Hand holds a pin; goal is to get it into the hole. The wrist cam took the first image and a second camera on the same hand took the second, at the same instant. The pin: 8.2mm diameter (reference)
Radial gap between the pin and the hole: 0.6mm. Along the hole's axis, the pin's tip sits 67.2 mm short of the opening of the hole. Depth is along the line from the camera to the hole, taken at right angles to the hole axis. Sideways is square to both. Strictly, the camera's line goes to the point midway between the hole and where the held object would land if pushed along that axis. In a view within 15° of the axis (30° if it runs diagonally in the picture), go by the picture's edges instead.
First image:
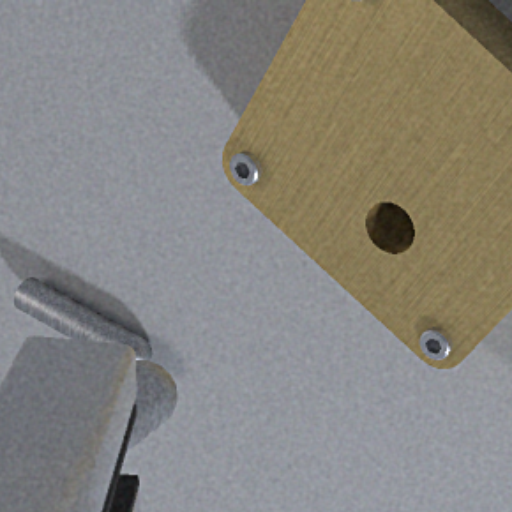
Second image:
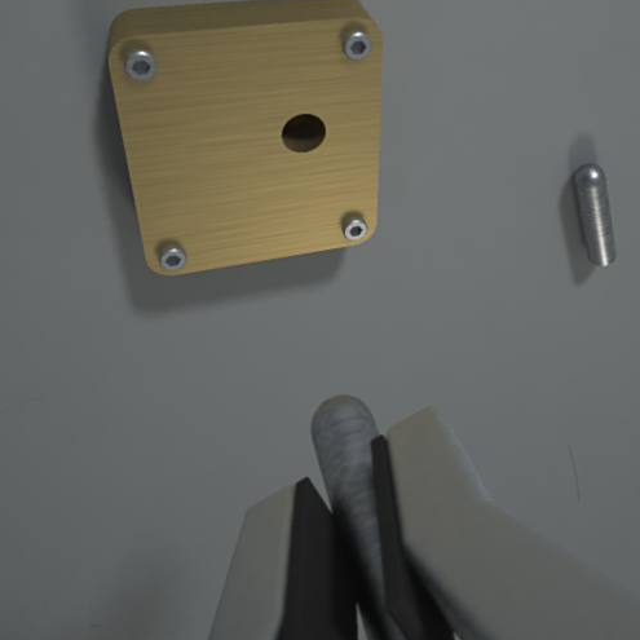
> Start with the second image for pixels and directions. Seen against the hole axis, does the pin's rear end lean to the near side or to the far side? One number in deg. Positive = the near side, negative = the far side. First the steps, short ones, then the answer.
Tip at x=334, y=402
10 mm back along its center line: x=356, y=469
If it were straight, that would be at x=354, y=467
The difference has a component of 2.3 px to the far side
At about 4.78 px/mm, that's 2.3 / 4.78 = 0.5 mm
Its rear end leans asin(0.5 / 10) = 3° that way, so its tip points to the near side
=> -3
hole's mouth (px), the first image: x=389, y=228
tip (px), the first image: x=163, y=379
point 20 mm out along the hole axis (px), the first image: x=331, y=275
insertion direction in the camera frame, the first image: [0.45, -0.51, 0.73]
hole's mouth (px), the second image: x=303, y=133
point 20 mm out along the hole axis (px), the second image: x=325, y=187
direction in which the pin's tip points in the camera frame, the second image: [-0.32, -0.57, 0.76]
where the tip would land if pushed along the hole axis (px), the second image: x=257, y=144
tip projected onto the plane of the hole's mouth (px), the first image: x=414, y=184
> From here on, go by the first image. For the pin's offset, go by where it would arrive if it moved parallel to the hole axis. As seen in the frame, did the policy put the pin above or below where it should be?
Above
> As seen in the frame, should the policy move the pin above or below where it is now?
Below
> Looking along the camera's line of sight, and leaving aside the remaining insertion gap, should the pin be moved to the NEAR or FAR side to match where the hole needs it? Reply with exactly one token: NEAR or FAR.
FAR
